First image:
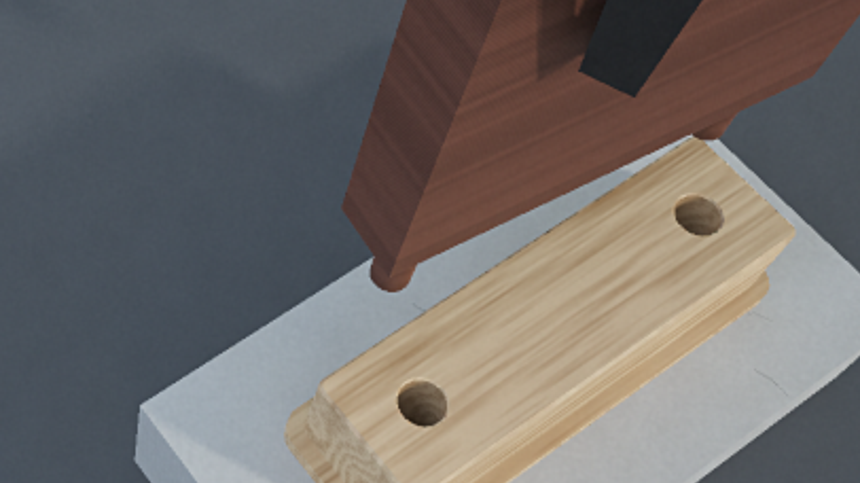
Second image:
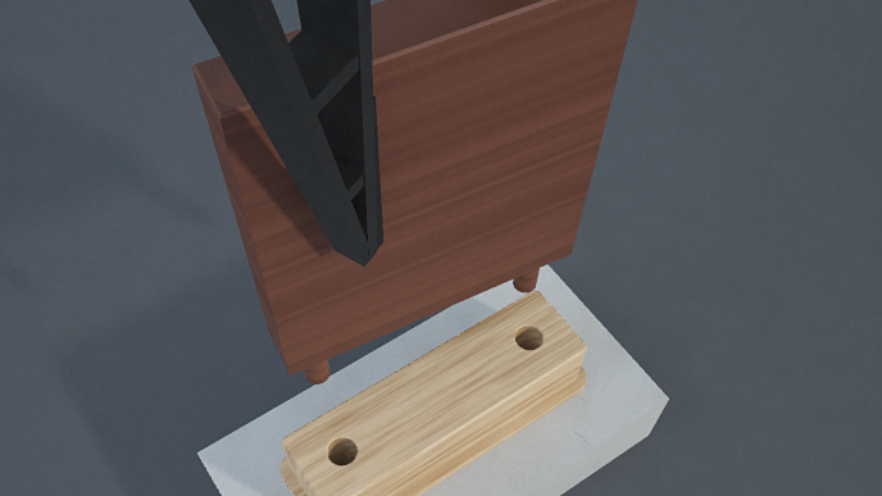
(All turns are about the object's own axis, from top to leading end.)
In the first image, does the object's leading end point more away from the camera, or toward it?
Away

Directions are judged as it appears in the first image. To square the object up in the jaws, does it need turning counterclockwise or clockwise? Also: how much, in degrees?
30.4° counterclockwise

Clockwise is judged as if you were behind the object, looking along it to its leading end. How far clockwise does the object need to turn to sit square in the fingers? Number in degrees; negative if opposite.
-30.4
